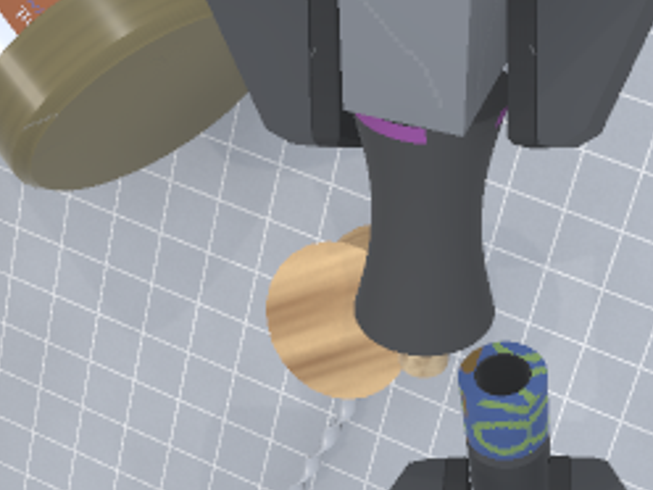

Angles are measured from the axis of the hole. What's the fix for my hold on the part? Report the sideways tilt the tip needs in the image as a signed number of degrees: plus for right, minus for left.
7°

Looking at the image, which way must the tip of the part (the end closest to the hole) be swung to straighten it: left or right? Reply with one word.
right

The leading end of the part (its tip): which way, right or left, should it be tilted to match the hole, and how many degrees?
Right, 7°

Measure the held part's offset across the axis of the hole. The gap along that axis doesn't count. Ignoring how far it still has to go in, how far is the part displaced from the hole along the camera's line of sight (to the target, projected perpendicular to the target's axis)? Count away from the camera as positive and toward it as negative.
+2 mm

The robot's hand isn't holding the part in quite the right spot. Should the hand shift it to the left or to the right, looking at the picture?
It should shift it to the right.

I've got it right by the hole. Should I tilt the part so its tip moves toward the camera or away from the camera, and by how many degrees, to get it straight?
Tip away from the camera, 3°

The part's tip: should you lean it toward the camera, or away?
away

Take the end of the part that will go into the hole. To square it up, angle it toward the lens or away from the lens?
Away from the lens
